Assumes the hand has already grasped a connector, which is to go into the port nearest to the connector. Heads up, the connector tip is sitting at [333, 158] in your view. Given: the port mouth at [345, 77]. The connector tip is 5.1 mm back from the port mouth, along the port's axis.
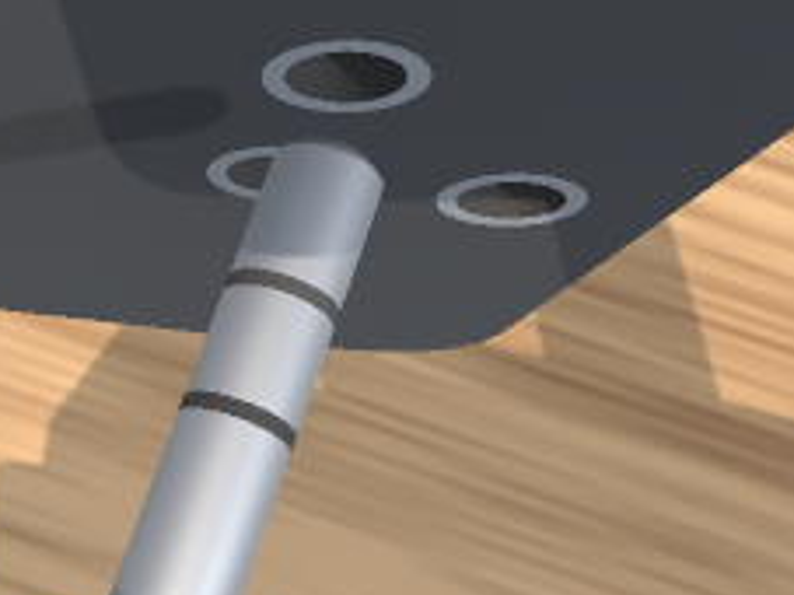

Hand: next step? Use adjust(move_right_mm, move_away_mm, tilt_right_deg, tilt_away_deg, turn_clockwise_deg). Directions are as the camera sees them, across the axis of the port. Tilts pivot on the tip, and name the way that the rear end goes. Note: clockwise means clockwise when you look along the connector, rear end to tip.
adjust(0.6, 0.1, 16, 5, 0)
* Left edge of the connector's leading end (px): [295, 148]
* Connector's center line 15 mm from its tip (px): [248, 392]
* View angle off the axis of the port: 65°
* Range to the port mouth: 9.8 cm
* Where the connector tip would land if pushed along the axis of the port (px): [335, 76]
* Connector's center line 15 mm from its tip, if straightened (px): [325, 412]
